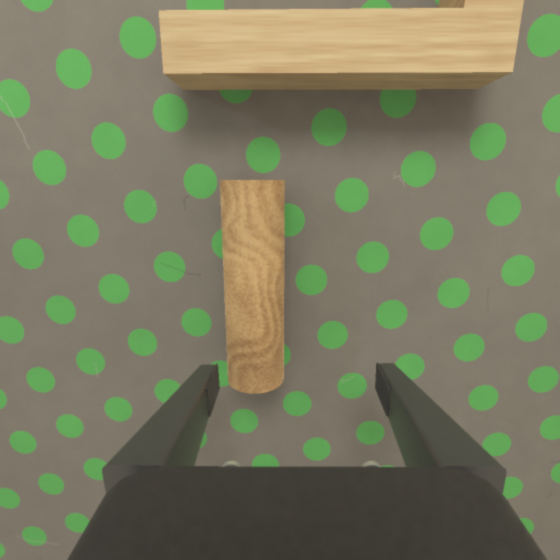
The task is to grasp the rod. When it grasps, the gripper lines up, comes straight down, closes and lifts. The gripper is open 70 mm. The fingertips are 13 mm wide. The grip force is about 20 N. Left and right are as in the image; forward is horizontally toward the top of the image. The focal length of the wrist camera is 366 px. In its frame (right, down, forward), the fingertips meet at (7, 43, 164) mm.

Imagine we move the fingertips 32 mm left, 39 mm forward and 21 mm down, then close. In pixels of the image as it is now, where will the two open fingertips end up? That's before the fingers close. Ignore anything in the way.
(157, 280) and (303, 278)

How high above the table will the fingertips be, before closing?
11 mm

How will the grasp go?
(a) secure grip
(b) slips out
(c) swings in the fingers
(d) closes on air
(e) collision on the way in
a
